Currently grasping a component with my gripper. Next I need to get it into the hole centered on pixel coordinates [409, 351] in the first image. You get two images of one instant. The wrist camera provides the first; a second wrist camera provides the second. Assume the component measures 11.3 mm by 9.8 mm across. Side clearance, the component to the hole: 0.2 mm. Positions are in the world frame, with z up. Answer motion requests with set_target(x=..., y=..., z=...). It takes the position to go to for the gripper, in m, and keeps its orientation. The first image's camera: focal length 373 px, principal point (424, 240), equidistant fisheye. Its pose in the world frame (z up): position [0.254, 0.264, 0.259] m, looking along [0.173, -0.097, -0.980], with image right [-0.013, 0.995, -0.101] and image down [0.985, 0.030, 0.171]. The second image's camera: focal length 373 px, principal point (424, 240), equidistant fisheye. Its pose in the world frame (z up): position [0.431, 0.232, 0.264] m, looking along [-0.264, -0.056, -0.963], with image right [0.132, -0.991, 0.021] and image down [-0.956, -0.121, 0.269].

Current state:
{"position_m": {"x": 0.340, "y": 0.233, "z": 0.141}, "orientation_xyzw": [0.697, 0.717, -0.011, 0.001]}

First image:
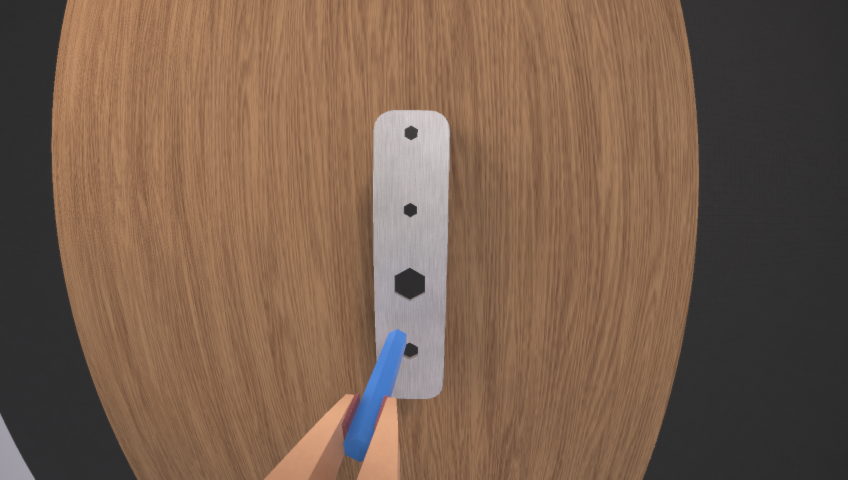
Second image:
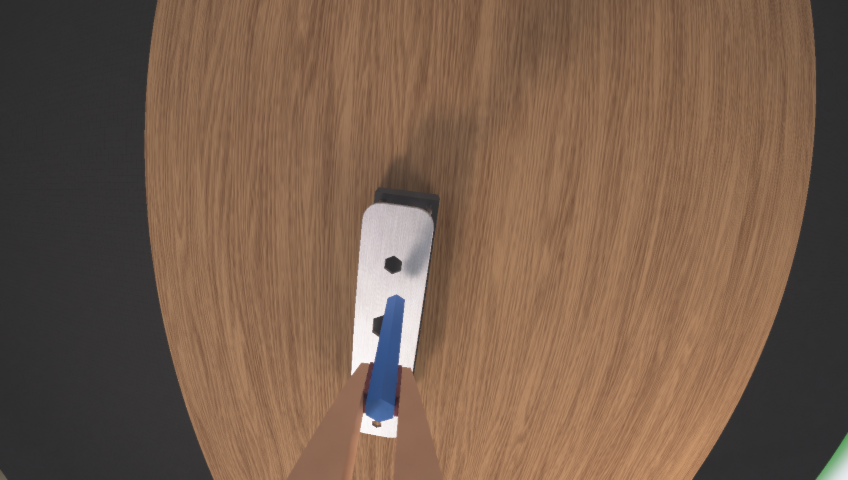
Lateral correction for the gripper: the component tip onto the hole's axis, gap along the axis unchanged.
set_target(x=0.356, y=0.239, z=0.140)
